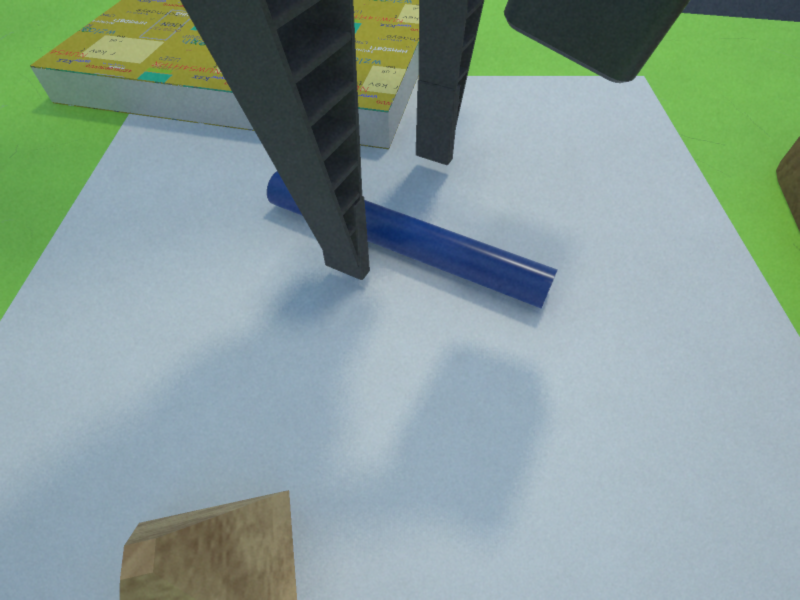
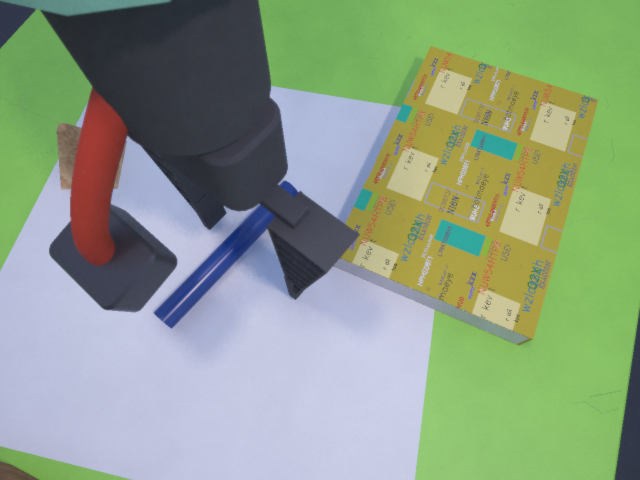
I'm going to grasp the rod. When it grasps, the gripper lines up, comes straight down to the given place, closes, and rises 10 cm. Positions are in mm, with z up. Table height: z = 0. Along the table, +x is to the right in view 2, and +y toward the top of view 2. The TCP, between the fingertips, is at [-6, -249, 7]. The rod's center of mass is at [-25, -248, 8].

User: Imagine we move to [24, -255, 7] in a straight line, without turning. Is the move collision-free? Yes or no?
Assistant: No
